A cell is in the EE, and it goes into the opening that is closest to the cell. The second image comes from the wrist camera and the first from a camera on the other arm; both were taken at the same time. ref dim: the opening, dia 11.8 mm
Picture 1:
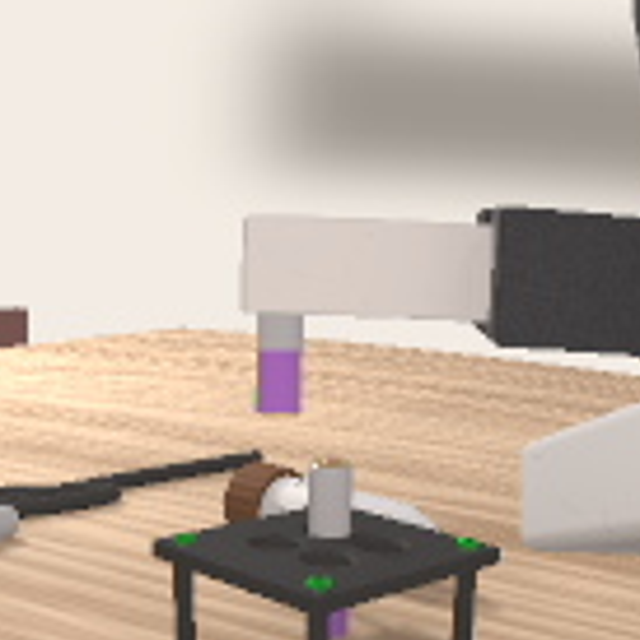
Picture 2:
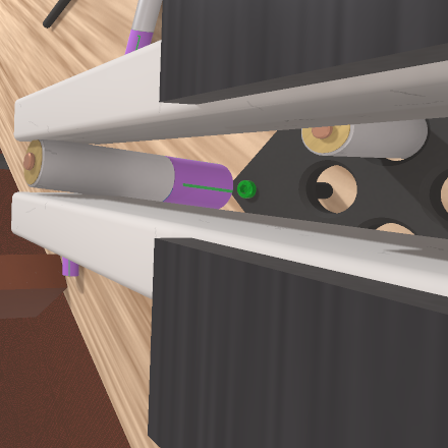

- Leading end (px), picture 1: (278, 413)
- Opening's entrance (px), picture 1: (276, 542)
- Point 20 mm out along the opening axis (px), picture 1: (277, 459)
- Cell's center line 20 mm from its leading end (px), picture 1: (279, 327)
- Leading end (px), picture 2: (215, 187)
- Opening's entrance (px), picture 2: (326, 188)
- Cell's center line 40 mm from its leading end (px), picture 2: (50, 164)
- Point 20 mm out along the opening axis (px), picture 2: (256, 187)
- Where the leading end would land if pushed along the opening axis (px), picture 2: (326, 189)
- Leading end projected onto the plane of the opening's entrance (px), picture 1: (276, 542)
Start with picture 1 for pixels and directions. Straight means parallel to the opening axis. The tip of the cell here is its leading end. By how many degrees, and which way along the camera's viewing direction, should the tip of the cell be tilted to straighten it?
5.9° away from the camera
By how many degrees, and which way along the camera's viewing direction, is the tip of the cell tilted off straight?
5.9° toward the camera
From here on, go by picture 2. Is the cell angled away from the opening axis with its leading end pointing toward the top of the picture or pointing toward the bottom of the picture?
Down
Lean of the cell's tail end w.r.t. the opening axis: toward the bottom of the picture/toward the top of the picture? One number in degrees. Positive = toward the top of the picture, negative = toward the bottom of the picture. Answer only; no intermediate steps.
5.9
